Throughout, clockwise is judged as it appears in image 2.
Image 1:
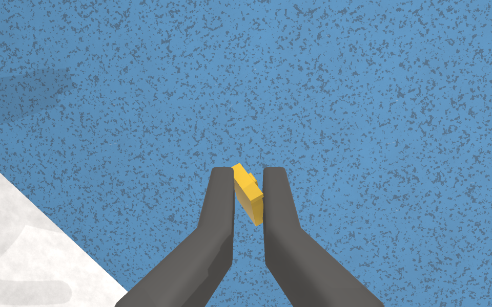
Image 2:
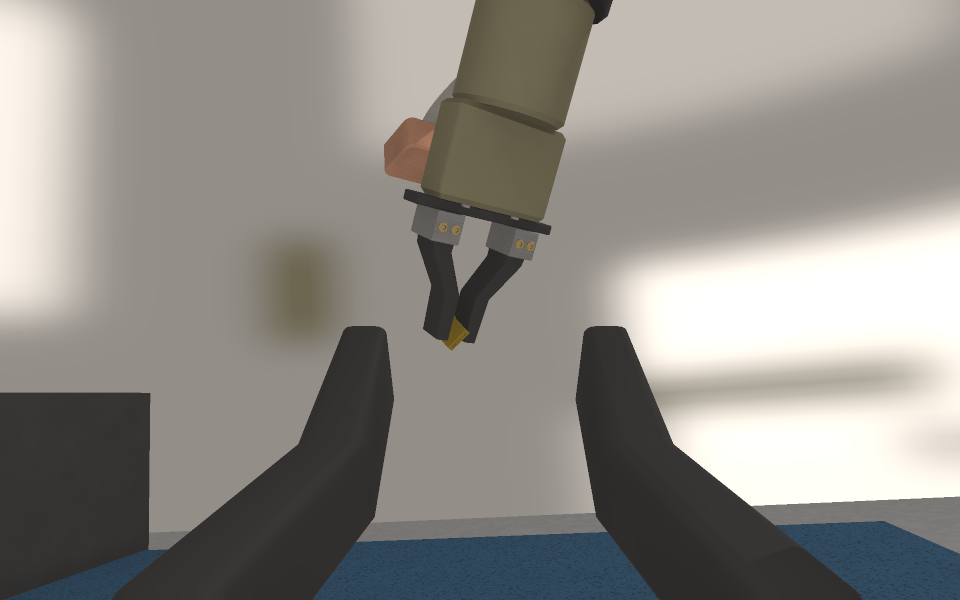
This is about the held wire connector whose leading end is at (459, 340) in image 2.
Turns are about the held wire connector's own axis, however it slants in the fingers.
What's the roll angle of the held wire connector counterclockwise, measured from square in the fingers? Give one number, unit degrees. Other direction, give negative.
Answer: -30

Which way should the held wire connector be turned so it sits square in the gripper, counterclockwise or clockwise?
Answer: Counterclockwise

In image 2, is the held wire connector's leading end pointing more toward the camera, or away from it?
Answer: Toward
